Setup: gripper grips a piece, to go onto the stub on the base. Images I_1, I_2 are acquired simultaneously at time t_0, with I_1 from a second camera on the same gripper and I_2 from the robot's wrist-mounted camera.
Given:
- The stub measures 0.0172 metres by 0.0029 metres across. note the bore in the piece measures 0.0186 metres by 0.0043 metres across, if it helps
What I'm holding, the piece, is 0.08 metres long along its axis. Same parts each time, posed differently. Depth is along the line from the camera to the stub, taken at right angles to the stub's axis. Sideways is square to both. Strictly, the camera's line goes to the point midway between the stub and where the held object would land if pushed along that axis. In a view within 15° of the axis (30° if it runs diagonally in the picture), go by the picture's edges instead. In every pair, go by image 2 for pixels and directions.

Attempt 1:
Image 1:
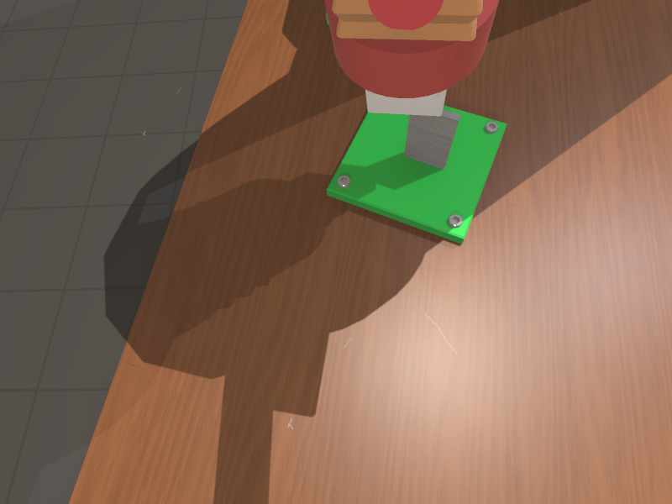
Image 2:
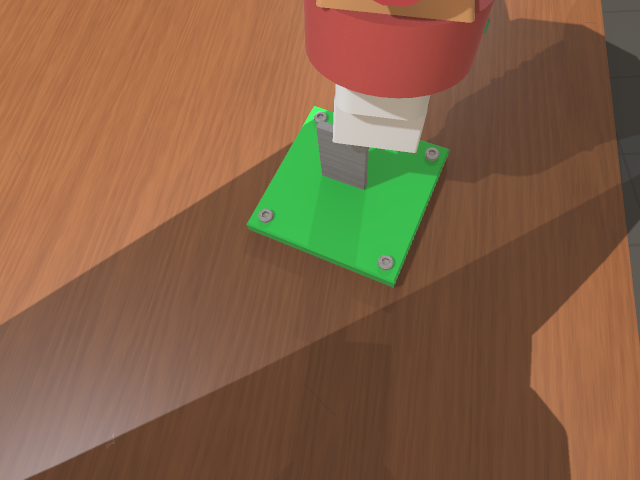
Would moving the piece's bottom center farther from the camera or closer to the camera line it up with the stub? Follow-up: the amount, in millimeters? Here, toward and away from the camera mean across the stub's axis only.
3 mm farther
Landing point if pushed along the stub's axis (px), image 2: [375, 139]
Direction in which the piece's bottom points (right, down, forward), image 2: [-0.01, 0.54, 0.84]

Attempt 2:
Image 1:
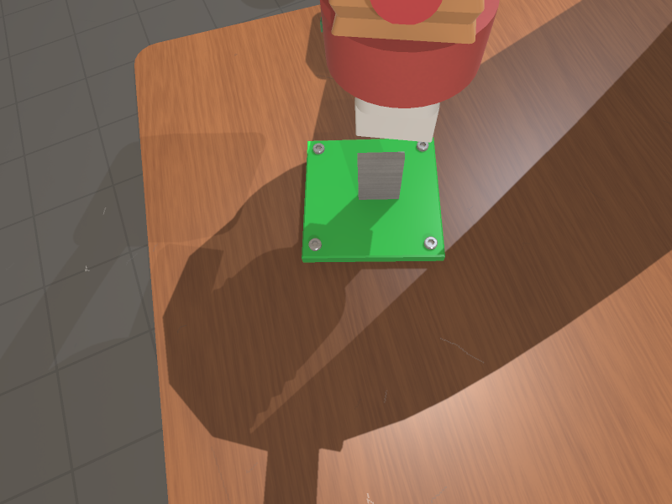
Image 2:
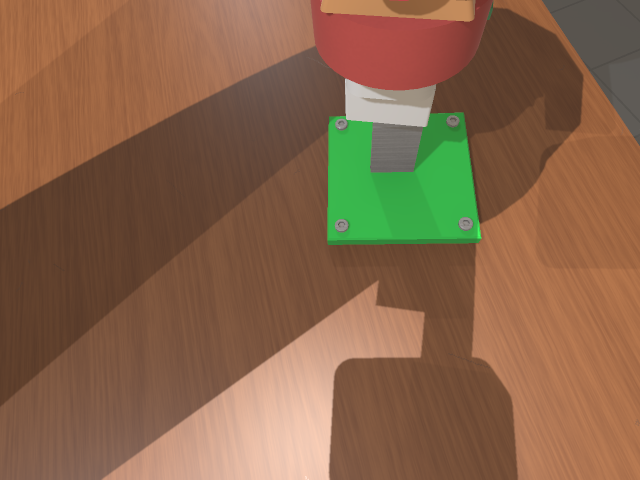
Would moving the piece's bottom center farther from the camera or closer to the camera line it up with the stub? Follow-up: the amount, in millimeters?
4 mm farther
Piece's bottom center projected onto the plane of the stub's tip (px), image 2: [385, 132]
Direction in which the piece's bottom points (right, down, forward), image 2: [0.06, 0.40, 0.92]

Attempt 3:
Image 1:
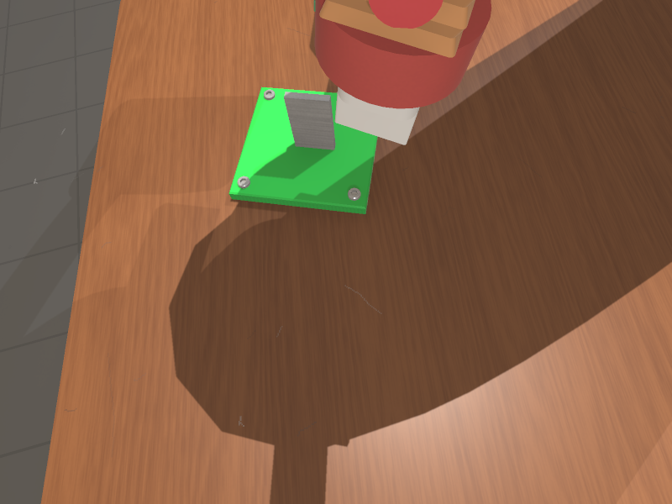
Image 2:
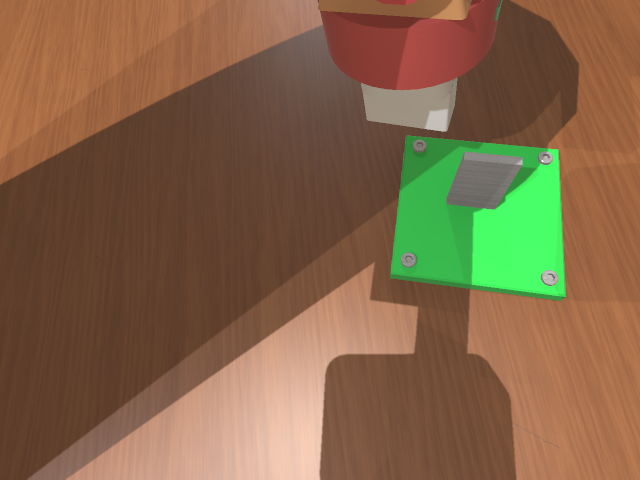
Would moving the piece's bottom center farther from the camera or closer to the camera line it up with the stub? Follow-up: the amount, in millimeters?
6 mm closer
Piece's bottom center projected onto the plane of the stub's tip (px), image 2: [408, 119]
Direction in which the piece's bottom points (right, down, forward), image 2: [0.19, 0.43, 0.88]

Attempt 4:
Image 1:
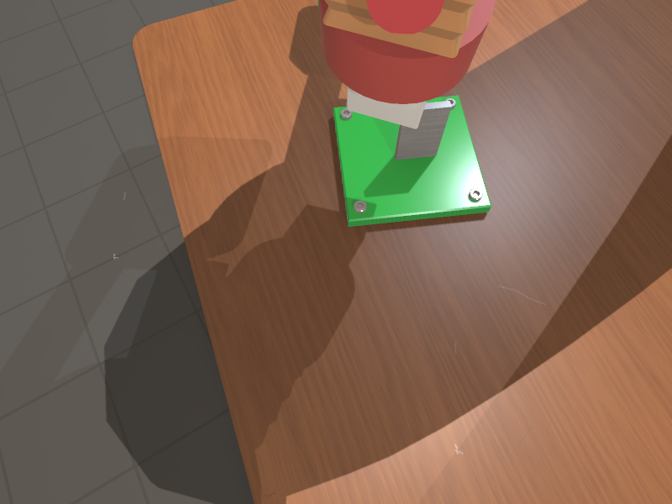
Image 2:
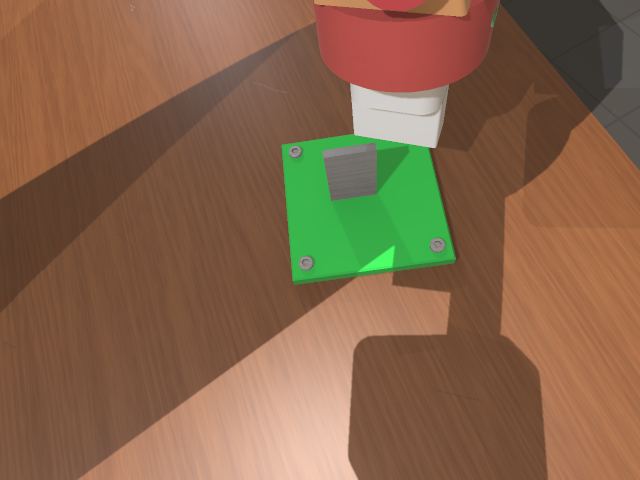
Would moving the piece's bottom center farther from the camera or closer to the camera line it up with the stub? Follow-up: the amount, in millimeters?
4 mm closer
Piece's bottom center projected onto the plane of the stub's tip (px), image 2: [397, 137]
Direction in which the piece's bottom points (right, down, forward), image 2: [0.11, 0.53, 0.84]

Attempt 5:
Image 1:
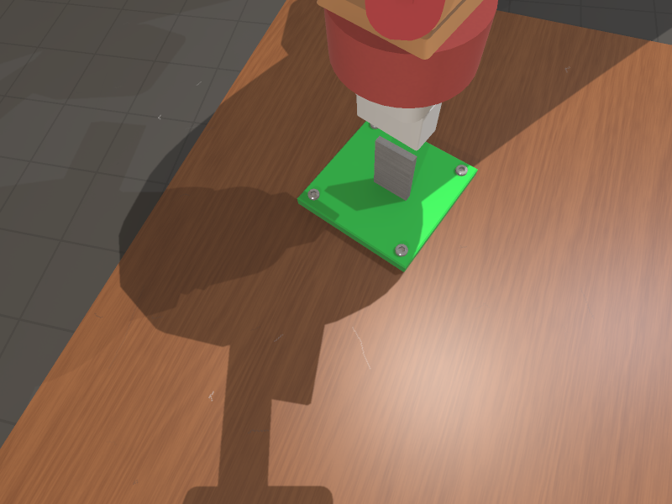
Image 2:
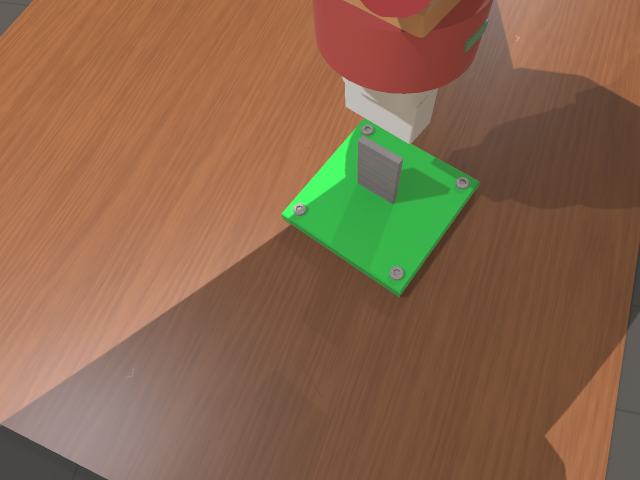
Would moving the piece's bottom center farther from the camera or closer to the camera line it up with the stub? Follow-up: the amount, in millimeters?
2 mm closer
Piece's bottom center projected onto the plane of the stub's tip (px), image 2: [383, 145]
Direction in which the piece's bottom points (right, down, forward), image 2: [0.06, 0.42, 0.91]

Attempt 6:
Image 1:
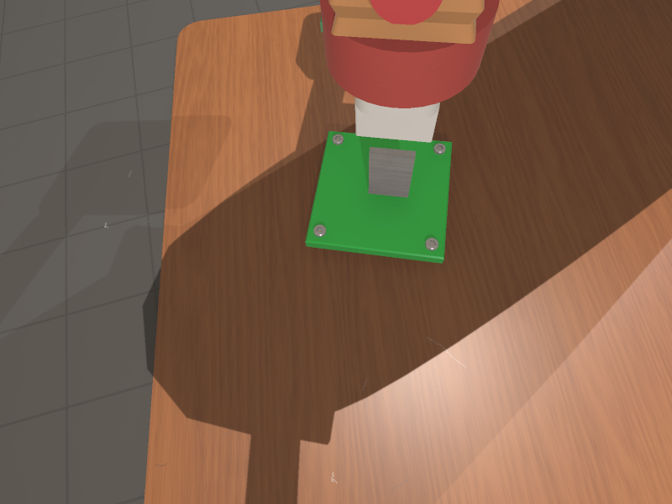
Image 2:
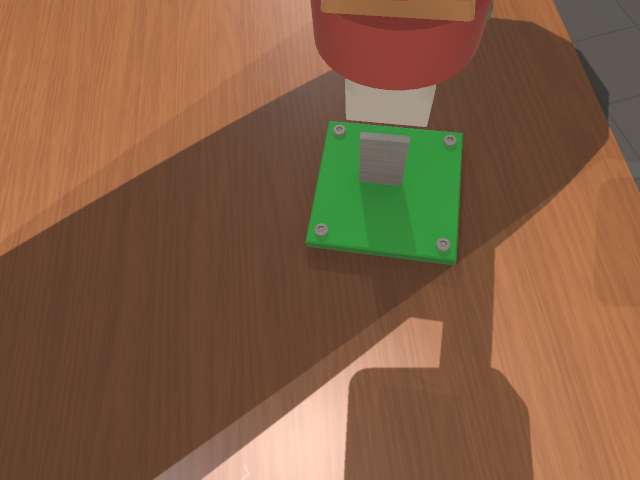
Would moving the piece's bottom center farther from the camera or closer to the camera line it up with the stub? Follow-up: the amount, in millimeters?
0 mm
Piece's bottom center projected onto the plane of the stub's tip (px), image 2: [384, 137]
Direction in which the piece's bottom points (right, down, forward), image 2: [0.06, 0.40, 0.92]
